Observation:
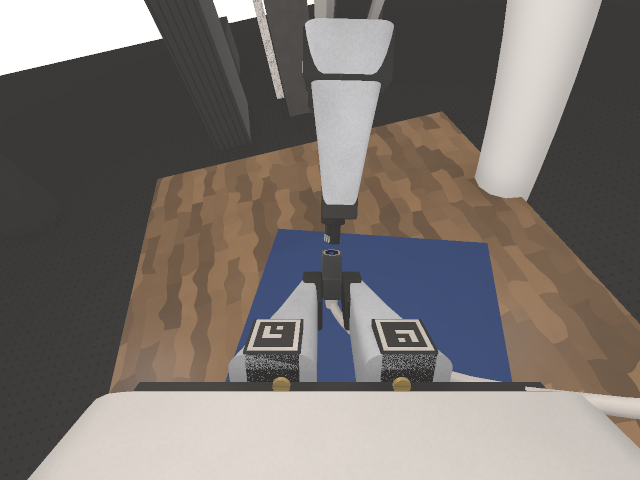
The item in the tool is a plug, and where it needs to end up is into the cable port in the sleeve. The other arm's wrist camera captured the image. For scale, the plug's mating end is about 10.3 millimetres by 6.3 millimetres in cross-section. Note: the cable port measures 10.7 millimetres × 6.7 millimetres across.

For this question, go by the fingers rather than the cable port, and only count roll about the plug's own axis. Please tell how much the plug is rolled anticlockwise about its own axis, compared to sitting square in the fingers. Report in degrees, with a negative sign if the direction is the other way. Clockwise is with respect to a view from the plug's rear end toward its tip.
+22

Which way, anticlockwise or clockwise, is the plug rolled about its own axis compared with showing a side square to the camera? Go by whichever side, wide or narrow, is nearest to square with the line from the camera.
Anticlockwise

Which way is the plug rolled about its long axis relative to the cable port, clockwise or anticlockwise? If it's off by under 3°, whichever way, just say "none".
Anticlockwise

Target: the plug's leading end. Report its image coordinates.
[332, 242]

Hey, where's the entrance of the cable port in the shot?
[331, 252]

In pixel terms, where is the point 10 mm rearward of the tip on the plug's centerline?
[332, 223]

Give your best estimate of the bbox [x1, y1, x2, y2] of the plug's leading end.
[324, 240, 340, 244]

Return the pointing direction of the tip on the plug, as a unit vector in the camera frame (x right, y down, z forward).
[-0.02, 0.98, 0.22]

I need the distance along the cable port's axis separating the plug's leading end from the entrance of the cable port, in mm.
5

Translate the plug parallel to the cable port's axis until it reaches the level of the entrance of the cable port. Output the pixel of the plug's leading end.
[332, 252]
